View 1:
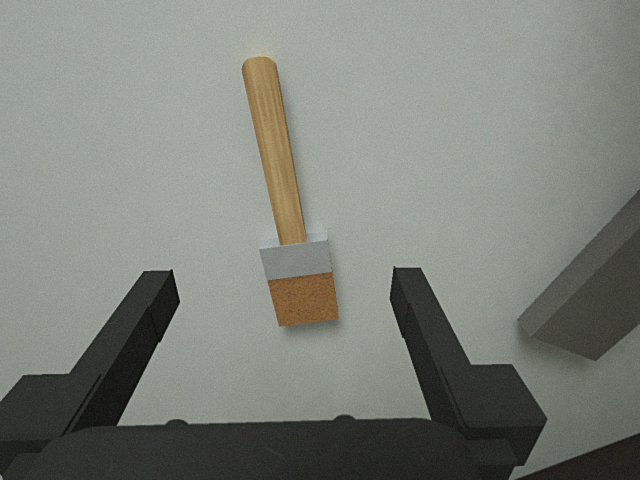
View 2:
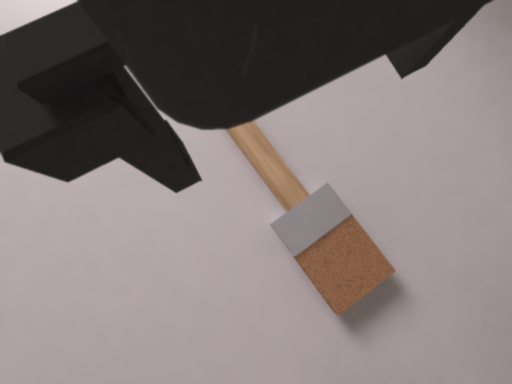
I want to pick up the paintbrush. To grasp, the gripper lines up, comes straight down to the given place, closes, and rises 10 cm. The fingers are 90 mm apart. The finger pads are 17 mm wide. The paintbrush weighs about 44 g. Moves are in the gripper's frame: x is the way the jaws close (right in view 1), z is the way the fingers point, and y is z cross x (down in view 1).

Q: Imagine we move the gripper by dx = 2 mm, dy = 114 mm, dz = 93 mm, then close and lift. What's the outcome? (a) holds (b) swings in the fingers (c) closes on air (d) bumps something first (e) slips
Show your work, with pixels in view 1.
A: Open fingertips: [244, 331] and [355, 329]
Their height above the table: 5 mm
Way in: clear.
Between the pads: nothing. They close 2 mm to the side of it.
Answer: c

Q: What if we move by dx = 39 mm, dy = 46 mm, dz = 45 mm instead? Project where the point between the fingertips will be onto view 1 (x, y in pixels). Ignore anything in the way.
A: [357, 301]

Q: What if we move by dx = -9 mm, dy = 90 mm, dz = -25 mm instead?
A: [271, 468]

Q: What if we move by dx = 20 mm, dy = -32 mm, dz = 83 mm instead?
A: [323, 154]

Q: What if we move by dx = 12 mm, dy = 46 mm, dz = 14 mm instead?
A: [313, 339]
